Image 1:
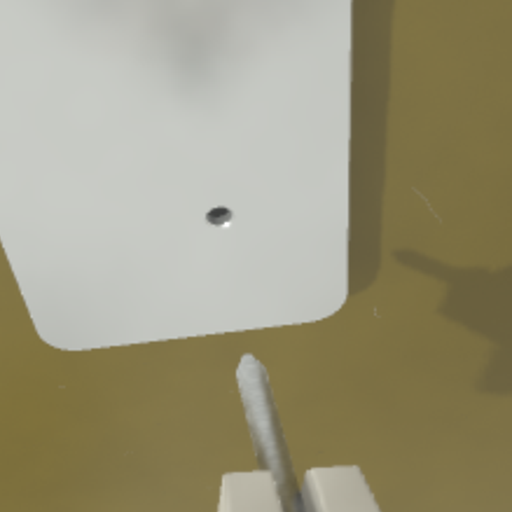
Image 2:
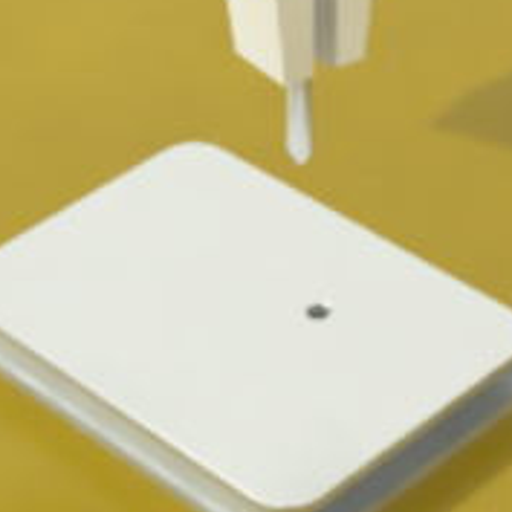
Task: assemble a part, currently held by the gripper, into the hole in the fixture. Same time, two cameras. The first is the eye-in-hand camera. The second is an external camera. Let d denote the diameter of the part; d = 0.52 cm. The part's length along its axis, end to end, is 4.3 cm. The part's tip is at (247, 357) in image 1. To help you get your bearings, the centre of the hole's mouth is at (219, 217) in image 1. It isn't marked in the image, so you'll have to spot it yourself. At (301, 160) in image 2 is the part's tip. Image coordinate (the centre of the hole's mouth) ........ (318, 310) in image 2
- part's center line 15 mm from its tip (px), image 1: (267, 434)
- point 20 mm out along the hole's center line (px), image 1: (233, 287)
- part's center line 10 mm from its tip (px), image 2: (300, 119)
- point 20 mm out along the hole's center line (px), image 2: (314, 235)
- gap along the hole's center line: 38.1 mm
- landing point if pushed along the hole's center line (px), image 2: (310, 305)
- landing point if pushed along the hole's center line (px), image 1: (218, 210)

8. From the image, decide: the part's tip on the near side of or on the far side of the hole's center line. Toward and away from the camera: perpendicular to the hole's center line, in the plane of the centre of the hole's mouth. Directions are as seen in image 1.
near side

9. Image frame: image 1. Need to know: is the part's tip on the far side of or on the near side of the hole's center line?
near side

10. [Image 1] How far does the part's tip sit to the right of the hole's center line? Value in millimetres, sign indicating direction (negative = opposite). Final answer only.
0.0

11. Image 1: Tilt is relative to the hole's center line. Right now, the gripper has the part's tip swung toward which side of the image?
Left

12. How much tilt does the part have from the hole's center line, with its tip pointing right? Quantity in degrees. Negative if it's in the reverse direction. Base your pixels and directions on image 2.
-2
